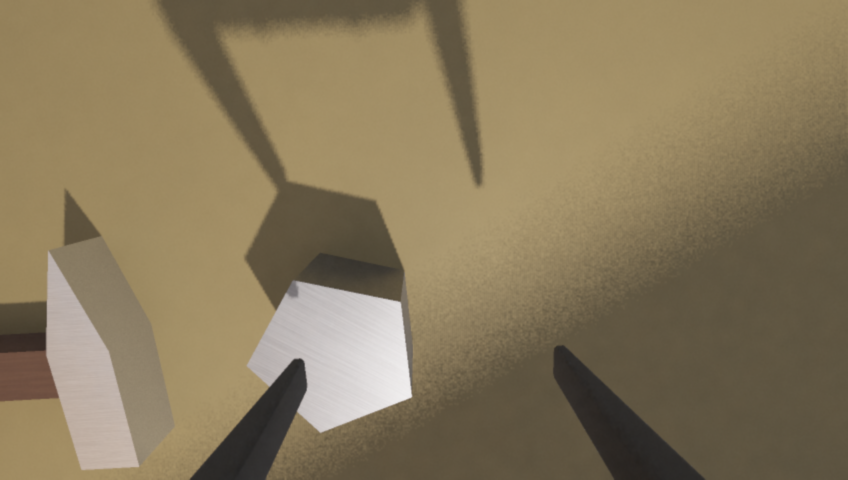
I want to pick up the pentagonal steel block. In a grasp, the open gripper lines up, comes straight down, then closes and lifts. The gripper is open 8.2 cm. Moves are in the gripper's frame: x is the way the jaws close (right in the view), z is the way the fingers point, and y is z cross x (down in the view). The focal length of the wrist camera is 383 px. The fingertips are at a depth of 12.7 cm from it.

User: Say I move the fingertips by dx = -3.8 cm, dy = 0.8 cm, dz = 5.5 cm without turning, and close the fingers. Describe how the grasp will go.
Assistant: It's held firmly, and lifts cleanly.

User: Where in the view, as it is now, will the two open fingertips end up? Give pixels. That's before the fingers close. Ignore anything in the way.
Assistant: [260, 326] and [432, 317]

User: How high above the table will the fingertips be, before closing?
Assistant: 1.2 cm
